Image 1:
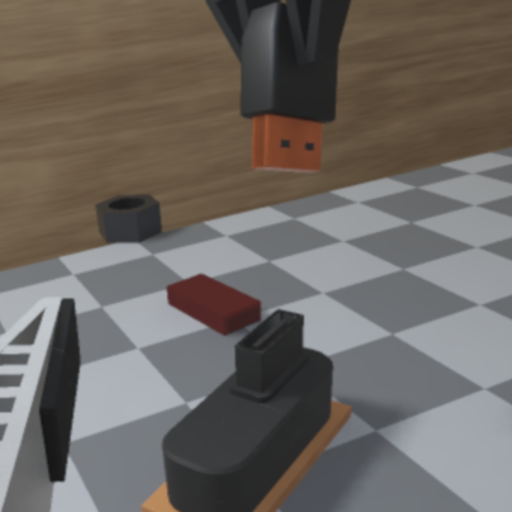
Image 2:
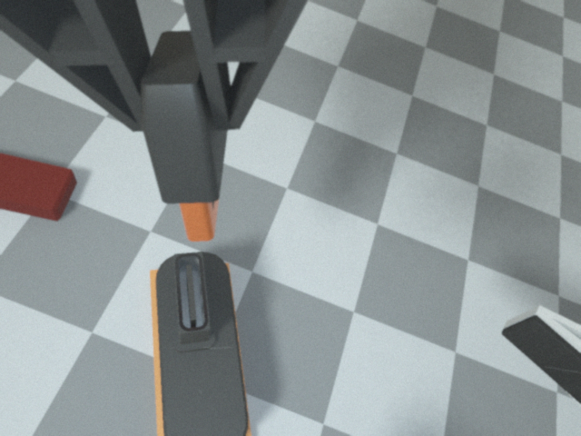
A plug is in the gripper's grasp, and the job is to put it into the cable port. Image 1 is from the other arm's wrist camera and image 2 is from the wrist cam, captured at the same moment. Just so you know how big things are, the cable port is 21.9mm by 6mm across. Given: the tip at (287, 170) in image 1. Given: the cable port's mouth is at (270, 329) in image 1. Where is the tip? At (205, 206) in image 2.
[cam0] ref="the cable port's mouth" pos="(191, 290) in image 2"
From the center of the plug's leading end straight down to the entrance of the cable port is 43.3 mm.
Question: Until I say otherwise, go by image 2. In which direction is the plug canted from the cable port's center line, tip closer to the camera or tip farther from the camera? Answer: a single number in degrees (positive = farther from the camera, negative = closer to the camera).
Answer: -17
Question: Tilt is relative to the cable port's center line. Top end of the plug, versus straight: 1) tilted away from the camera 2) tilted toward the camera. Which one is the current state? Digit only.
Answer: 1
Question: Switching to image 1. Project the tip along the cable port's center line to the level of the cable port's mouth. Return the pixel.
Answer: (285, 327)
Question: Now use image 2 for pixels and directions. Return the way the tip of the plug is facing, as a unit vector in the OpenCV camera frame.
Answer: [0.01, 0.72, 0.70]
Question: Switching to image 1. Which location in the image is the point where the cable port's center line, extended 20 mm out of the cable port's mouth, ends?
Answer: (269, 262)
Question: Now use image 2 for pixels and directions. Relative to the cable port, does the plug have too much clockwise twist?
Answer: Yes.
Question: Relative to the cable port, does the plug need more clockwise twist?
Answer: No.
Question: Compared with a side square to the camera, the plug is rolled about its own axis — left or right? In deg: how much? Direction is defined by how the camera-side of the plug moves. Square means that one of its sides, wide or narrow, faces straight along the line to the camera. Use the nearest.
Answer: Left, 13°
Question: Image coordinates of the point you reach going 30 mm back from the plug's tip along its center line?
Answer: (182, 79)
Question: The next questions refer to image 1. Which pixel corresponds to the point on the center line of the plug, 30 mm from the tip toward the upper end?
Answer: (291, 36)
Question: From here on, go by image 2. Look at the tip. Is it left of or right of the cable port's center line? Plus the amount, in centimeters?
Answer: Right, 0.26 cm
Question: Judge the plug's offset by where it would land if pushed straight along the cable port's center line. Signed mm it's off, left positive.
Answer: -2.6 mm
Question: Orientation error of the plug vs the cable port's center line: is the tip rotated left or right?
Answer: Right
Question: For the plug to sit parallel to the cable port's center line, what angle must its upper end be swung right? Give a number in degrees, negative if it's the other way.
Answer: 10
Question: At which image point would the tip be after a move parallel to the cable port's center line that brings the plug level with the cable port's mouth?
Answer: (200, 279)
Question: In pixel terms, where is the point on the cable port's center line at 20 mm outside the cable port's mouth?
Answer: (191, 263)
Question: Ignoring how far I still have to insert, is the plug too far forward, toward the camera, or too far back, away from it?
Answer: It's too far back.
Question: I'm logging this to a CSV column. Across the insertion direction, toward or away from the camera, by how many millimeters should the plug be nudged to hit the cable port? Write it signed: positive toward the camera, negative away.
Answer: 3.7
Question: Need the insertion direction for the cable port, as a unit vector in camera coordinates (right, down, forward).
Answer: [-0.19, 0.48, 0.86]
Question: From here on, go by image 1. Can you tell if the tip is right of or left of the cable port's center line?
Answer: Right
